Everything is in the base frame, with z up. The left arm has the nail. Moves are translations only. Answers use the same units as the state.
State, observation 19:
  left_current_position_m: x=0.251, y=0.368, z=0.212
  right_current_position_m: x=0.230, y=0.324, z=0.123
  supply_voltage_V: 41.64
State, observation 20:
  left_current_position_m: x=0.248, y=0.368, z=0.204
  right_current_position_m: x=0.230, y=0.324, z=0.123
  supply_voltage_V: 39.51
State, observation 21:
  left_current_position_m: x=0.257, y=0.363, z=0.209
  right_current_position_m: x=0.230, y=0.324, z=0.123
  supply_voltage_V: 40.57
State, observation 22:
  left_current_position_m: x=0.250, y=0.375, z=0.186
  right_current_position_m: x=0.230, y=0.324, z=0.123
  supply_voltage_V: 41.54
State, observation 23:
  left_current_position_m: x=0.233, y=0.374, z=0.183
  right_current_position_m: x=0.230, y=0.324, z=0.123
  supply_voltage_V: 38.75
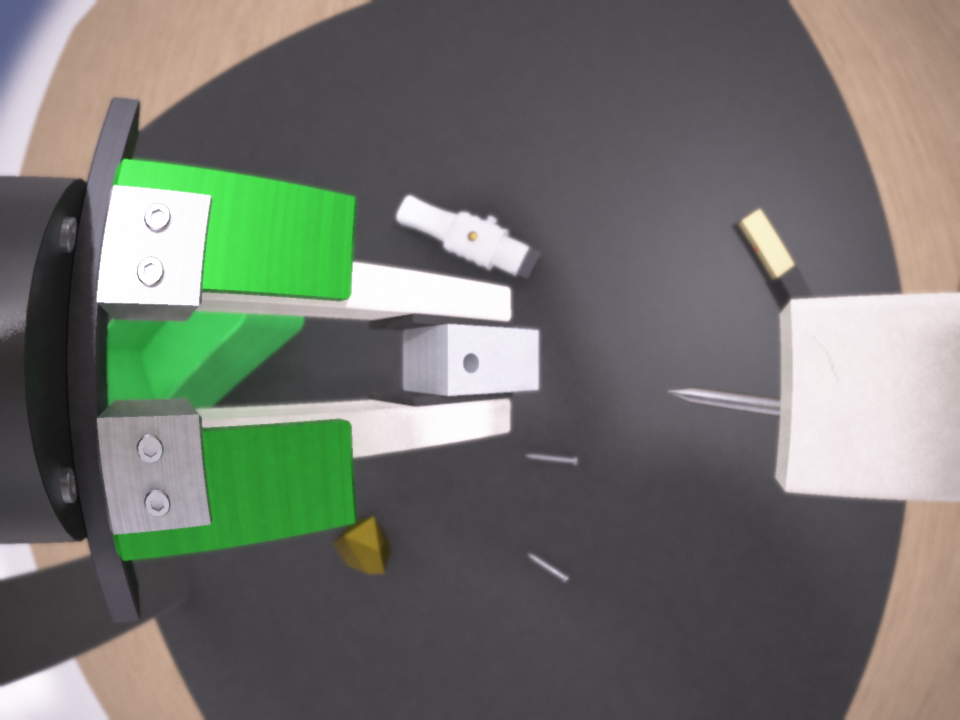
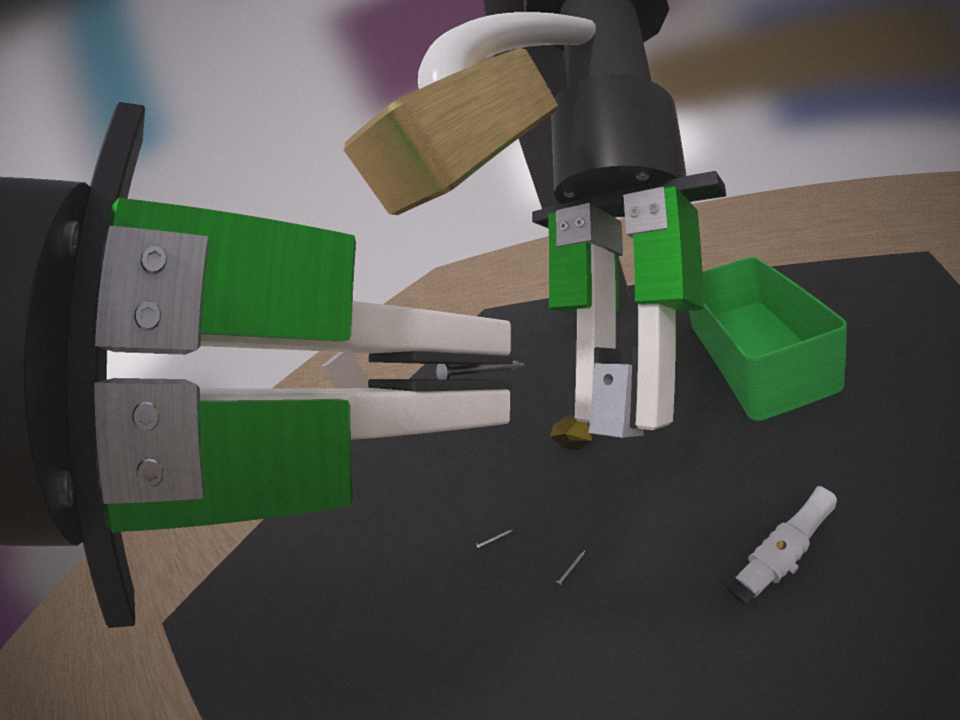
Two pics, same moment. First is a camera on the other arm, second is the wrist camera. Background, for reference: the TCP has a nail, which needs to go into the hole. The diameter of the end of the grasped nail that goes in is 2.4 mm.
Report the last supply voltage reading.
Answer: 38.75 V
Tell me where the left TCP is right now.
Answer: x=0.233, y=0.374, z=0.183
